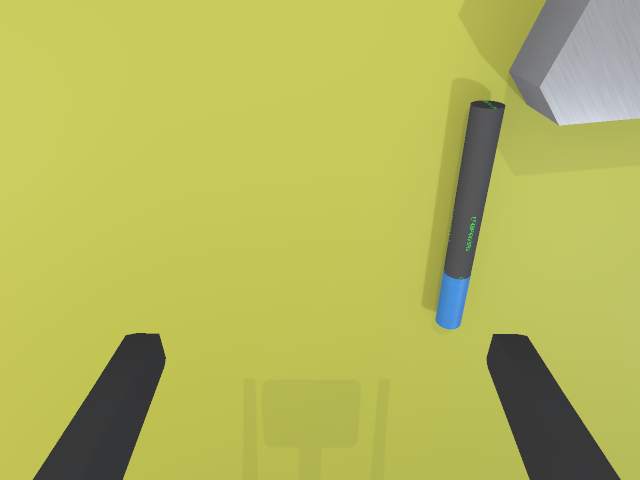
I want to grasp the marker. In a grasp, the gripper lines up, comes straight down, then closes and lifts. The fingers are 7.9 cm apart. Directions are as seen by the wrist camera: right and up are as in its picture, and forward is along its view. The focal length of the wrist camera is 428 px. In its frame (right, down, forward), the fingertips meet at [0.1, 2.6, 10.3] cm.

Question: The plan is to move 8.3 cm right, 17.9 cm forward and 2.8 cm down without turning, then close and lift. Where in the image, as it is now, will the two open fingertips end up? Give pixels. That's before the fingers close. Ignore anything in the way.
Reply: [387, 320] and [508, 321]

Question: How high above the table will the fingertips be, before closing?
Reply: 0.8 cm

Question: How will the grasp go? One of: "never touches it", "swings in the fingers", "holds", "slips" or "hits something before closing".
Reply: holds
